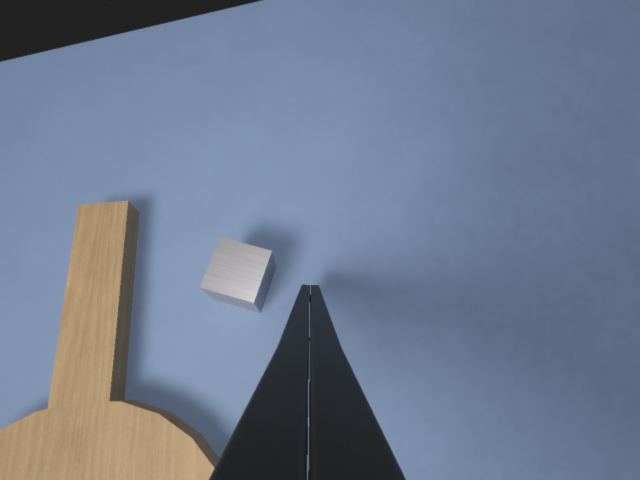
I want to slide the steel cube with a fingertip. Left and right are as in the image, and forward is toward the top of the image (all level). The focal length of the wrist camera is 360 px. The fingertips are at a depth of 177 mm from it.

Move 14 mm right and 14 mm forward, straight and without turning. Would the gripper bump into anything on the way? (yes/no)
no
